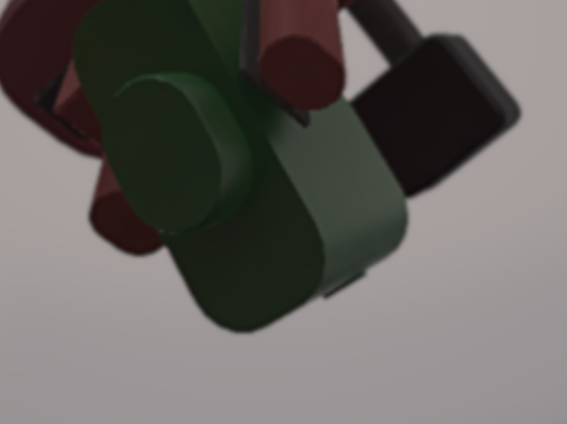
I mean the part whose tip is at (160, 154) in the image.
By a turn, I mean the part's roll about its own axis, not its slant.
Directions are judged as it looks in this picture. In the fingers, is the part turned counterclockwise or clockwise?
Clockwise
